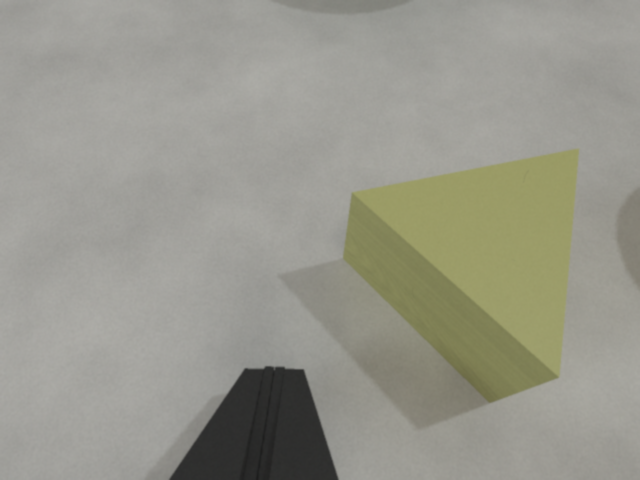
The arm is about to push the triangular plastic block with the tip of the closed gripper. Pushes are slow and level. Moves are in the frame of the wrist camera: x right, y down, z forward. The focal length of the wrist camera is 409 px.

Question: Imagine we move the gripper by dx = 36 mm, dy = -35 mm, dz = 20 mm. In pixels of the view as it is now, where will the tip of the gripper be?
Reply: (401, 243)

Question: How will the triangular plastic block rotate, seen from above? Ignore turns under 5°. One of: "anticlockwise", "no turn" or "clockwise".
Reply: clockwise

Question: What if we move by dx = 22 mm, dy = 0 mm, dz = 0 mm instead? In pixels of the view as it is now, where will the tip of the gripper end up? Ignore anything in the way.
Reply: (361, 384)

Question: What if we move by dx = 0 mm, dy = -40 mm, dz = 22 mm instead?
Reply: (283, 228)
